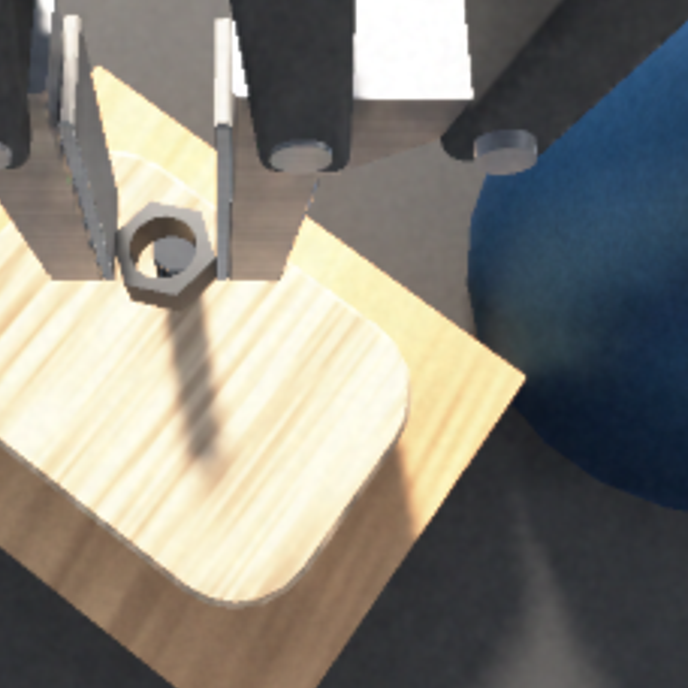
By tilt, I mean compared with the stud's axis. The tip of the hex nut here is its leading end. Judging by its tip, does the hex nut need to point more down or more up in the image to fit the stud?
up
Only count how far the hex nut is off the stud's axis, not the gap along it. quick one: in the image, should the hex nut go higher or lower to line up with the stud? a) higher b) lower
a
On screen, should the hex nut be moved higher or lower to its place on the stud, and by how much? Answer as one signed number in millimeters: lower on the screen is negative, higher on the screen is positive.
+5 mm
